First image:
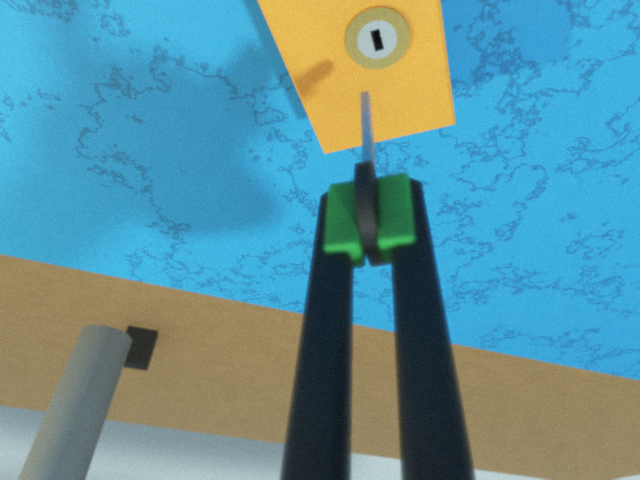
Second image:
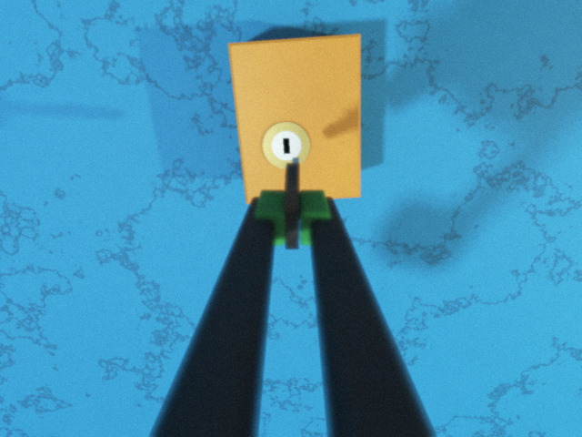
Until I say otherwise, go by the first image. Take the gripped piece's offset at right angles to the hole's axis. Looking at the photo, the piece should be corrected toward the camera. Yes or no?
Yes
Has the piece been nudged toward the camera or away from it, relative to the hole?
Away from it
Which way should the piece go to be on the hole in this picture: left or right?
right
